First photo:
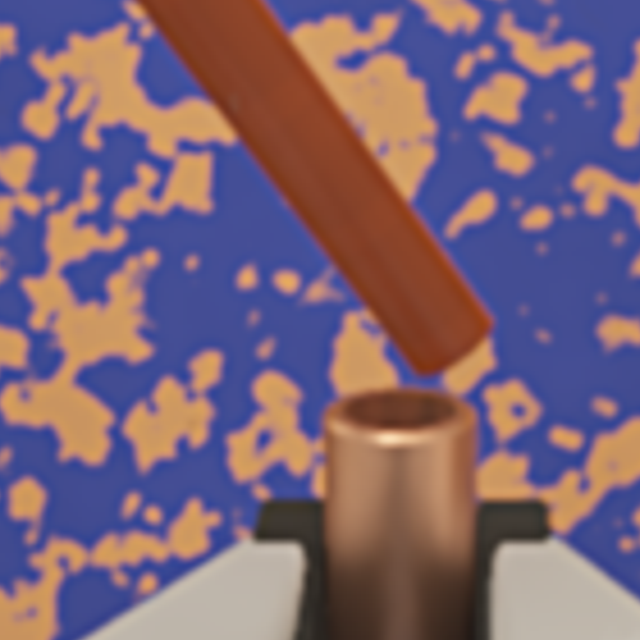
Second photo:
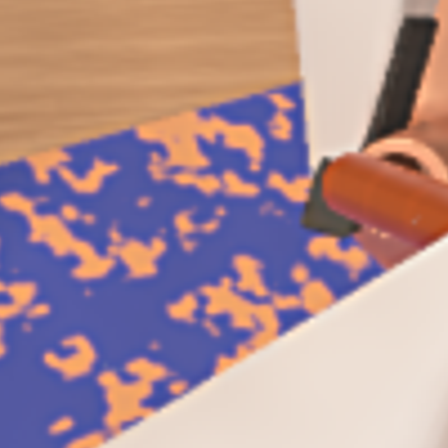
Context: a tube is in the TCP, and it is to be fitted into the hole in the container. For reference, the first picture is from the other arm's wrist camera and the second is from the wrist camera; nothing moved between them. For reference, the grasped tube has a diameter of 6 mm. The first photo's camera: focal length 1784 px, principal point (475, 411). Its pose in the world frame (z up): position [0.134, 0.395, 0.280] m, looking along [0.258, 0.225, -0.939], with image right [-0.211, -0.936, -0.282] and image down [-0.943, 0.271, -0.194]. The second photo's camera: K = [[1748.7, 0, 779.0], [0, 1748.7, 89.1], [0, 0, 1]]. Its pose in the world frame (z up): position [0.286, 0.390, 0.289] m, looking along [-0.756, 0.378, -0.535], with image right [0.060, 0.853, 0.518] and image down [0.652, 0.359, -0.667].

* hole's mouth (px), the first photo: (399, 409)
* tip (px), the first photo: (453, 346)
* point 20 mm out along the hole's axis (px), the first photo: (397, 94)
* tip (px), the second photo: (353, 184)
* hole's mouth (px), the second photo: (397, 190)
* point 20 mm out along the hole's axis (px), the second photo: (349, 219)
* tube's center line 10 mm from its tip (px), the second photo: (396, 201)
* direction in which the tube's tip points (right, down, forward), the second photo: [-0.58, -0.11, 0.81]
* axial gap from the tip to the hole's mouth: 4.3 mm
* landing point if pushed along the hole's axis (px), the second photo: (363, 178)
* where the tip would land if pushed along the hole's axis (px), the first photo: (453, 410)

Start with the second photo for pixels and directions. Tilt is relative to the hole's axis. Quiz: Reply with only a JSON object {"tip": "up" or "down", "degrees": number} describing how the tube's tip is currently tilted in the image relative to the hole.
{"tip": "up", "degrees": 3}

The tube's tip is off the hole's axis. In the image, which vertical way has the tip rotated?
Up

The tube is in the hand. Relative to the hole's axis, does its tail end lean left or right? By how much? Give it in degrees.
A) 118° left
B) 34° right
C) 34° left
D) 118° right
B

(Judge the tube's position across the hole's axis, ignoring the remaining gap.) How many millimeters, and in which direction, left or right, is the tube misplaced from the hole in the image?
3.2 mm, left

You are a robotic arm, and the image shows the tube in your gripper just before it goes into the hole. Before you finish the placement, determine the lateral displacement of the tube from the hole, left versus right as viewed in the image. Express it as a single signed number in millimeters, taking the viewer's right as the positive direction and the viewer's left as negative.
-3.2 mm
